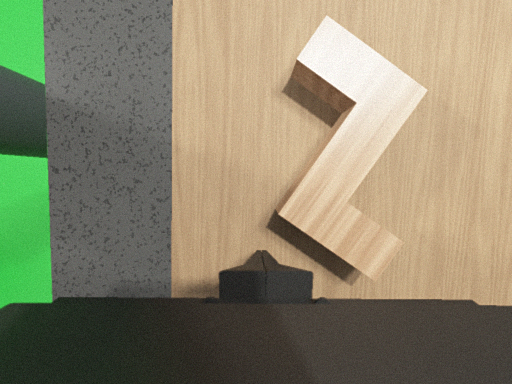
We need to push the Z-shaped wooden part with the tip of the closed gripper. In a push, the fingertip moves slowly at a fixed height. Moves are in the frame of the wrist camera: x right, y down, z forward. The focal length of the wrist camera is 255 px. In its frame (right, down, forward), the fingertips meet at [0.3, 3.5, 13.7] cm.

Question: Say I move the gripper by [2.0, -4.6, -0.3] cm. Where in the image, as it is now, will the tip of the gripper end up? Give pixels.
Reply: [300, 170]

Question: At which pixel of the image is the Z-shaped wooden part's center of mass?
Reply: [344, 154]

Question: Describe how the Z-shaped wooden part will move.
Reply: It slides, and turns clockwise by about 10° (seen from above).
